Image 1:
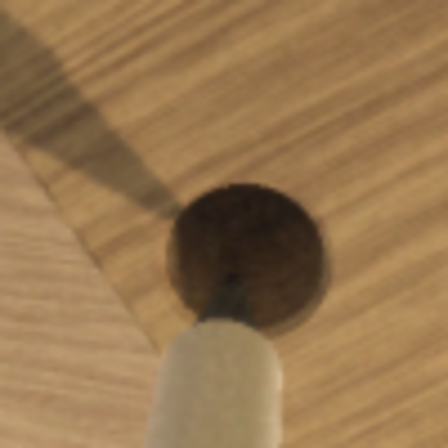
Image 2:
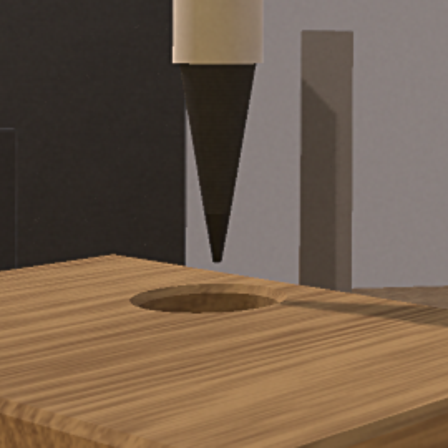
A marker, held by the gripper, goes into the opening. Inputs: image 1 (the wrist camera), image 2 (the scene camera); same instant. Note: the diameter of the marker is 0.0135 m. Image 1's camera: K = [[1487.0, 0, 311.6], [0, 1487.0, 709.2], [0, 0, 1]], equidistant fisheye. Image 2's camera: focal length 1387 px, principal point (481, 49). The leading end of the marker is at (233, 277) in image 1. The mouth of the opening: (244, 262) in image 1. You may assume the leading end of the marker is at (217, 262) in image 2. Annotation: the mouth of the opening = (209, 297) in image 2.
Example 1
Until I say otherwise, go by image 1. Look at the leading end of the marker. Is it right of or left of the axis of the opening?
Left

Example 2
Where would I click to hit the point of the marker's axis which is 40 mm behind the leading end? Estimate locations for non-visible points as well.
(215, 414)

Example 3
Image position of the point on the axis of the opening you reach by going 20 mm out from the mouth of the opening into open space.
(237, 320)

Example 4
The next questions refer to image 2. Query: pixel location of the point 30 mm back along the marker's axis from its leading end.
(218, 65)

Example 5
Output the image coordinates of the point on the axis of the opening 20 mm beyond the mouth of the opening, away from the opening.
(210, 166)

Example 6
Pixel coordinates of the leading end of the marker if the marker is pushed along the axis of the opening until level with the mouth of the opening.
(217, 296)

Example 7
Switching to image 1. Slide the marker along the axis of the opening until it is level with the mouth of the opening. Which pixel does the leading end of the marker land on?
(235, 262)

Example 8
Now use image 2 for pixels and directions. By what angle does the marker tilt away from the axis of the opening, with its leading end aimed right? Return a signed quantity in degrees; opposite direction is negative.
0.0
